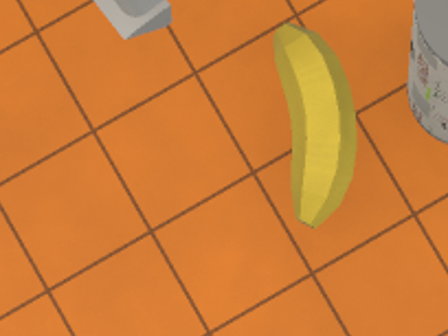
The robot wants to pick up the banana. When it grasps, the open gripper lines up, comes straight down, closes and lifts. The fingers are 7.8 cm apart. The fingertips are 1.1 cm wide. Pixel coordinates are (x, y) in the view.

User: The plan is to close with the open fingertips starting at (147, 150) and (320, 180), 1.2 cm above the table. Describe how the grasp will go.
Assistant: A finger hits the banana on the way in.
